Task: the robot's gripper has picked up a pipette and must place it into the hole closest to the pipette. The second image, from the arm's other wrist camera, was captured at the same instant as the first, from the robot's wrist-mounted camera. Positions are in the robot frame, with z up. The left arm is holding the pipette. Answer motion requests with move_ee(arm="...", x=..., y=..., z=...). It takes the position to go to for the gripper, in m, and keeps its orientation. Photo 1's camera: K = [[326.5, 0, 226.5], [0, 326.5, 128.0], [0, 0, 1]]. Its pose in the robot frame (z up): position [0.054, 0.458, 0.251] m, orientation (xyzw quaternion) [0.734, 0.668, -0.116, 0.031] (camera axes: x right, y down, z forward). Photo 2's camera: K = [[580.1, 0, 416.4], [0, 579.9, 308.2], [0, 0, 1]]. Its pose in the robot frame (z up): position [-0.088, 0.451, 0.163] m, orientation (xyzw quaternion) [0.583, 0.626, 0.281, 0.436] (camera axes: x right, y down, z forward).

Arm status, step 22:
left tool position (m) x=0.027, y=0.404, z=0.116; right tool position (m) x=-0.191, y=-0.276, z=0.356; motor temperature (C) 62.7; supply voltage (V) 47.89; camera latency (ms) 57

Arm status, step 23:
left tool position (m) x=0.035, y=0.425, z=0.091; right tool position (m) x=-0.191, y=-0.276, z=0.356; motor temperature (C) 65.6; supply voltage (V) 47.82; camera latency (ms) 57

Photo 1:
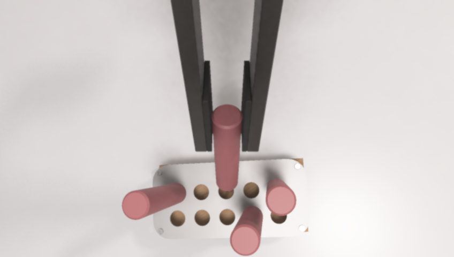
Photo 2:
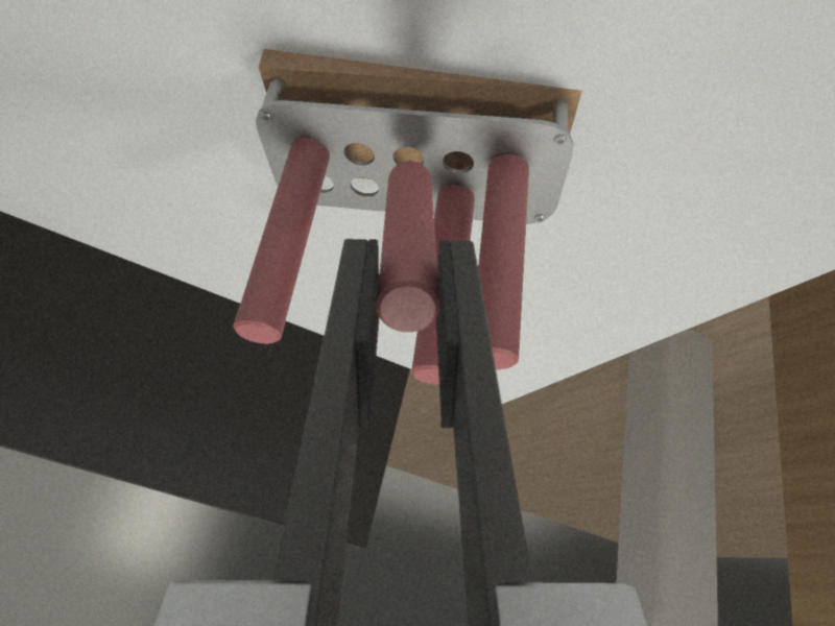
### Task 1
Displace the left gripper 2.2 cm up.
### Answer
move_ee(arm="left", x=0.035, y=0.425, z=0.113)
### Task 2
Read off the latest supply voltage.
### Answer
47.82 V
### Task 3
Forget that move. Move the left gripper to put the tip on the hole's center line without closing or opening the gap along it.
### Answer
move_ee(arm="left", x=0.035, y=0.424, z=0.091)
